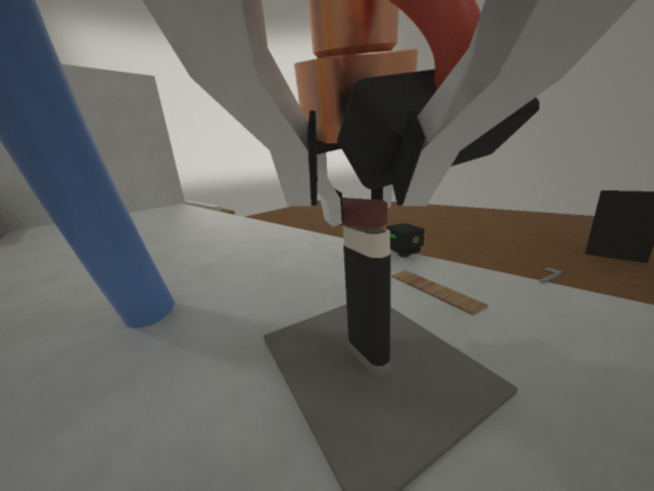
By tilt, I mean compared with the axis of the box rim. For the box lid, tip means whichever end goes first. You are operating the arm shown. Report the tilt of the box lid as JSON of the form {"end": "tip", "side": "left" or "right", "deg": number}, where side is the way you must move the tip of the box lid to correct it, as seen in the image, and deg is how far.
{"end": "tip", "side": "left", "deg": 2}
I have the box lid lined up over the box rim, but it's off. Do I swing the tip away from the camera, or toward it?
Toward the camera.
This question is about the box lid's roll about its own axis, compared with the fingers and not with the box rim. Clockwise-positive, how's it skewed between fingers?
-31°
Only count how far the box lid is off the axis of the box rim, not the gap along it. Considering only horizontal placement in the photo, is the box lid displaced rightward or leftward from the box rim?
It's displaced leftward.
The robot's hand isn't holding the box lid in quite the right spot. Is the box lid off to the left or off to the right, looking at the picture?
It's off to the left.
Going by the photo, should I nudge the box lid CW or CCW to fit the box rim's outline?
Nudge it 27° CW.
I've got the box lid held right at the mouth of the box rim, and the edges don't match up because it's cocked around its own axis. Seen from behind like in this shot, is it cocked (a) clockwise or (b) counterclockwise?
b
